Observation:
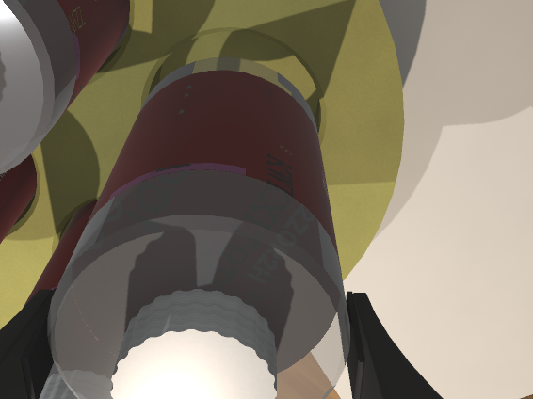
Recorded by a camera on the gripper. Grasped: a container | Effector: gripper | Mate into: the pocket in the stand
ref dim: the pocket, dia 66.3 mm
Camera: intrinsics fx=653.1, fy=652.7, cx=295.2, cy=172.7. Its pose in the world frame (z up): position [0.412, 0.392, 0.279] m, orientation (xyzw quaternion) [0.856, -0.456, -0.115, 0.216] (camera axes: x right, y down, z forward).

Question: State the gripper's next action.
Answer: It's lined up and straight, so guide it straight in.
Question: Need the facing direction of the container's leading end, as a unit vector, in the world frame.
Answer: [-0.04, 0.02, -1.00]
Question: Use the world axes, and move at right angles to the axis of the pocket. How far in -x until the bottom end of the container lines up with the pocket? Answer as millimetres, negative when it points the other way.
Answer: 0.1
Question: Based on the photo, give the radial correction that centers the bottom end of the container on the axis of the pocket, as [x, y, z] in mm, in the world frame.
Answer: [-0.1, -0.4, 0.0]
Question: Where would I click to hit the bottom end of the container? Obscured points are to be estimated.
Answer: (227, 142)
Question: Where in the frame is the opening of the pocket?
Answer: (233, 118)
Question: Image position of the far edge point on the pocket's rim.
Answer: (218, 191)
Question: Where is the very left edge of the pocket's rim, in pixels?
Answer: (146, 99)
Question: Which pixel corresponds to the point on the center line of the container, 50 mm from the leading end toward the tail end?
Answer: (218, 216)
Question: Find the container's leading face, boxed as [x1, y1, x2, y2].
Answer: [142, 61, 312, 215]
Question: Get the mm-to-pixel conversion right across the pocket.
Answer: 2.7
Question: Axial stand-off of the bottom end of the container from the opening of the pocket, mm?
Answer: 22.1 mm
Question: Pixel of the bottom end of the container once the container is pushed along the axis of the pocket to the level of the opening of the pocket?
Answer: (233, 117)
